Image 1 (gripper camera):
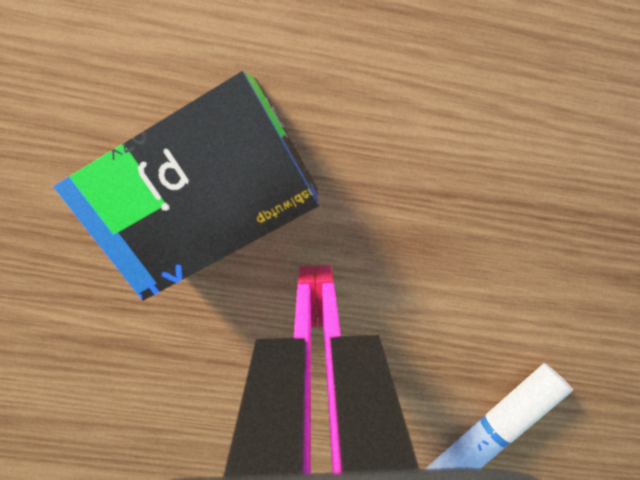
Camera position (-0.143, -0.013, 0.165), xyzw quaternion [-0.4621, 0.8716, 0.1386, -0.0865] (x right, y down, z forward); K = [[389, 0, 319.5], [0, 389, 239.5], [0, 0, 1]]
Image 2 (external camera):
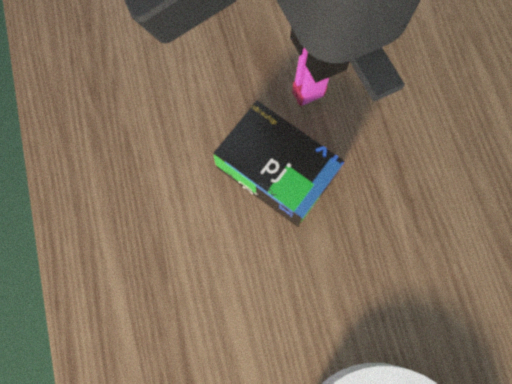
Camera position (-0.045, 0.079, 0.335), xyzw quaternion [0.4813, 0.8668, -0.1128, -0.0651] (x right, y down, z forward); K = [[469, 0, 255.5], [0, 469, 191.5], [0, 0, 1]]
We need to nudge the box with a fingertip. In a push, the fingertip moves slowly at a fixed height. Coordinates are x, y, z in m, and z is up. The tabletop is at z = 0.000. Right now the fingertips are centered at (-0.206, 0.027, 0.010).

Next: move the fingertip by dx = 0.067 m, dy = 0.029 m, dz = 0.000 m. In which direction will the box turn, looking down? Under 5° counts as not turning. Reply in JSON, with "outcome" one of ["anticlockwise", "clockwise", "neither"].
{"outcome": "clockwise"}

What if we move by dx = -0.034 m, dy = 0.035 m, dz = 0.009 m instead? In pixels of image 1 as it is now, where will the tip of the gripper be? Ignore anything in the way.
(294, 391)
